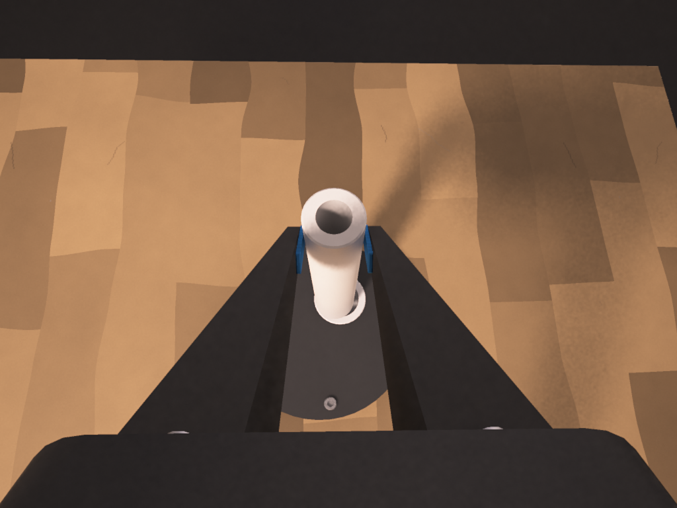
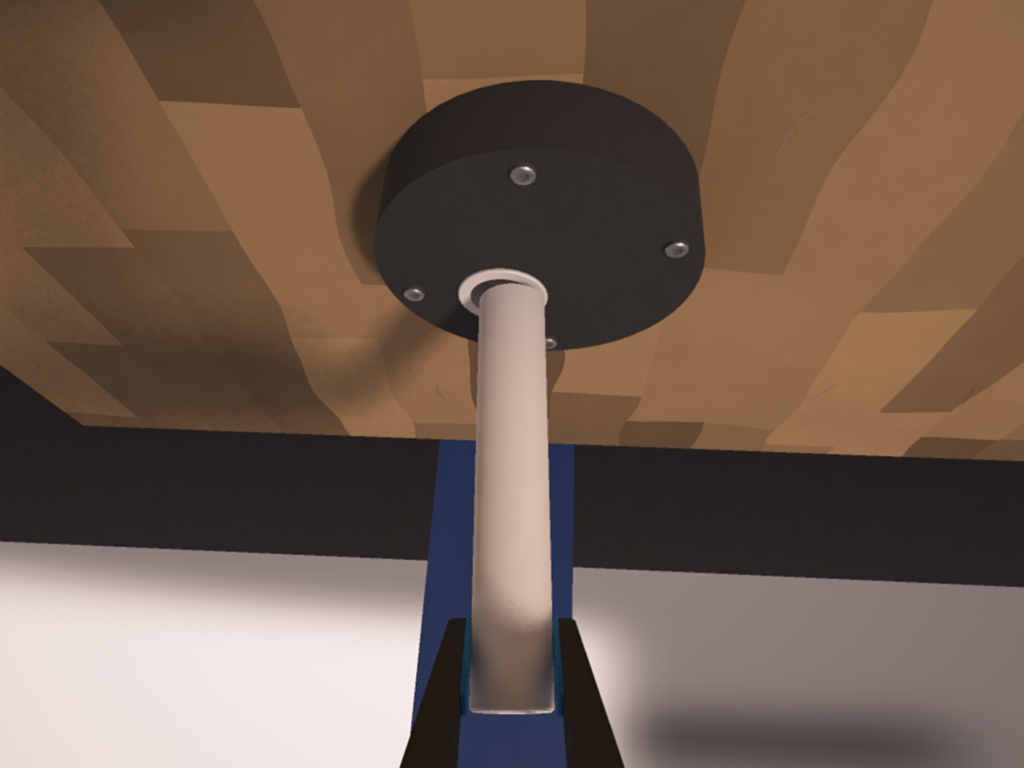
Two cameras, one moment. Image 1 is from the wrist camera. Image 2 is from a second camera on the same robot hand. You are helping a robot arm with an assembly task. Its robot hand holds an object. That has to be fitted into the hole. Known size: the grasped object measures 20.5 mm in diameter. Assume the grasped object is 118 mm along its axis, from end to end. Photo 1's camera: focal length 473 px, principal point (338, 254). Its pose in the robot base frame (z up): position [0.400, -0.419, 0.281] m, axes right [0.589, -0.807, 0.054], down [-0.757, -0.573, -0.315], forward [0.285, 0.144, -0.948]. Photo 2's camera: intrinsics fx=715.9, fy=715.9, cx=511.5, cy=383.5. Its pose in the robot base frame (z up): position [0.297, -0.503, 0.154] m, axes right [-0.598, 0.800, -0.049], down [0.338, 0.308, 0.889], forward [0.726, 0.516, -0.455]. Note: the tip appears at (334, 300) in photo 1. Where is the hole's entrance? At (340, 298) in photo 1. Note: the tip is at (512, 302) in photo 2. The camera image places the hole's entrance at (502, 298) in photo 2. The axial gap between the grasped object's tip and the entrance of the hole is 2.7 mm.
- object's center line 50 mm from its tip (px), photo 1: (334, 275)
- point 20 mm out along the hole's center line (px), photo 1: (342, 289)
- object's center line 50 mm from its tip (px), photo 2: (512, 449)
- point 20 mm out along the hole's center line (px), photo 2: (499, 352)
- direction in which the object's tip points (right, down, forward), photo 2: [0.00, -0.89, 0.46]
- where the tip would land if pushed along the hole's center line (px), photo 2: (512, 295)
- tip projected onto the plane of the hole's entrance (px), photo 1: (334, 301)
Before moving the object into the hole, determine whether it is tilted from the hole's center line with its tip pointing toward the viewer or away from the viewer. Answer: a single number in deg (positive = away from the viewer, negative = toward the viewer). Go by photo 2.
0
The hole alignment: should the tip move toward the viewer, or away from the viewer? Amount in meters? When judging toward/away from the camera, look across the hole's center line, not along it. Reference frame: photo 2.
away, 0.0019 m
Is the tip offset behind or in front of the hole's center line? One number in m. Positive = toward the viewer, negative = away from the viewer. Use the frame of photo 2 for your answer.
+0.0019
